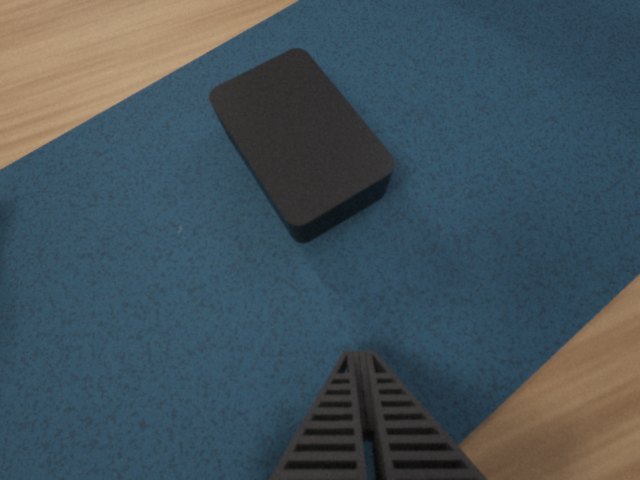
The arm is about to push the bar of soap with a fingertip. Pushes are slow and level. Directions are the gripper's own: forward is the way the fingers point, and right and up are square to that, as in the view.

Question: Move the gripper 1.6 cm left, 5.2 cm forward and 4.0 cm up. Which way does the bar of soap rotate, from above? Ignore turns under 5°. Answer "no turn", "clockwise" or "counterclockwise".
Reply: no turn
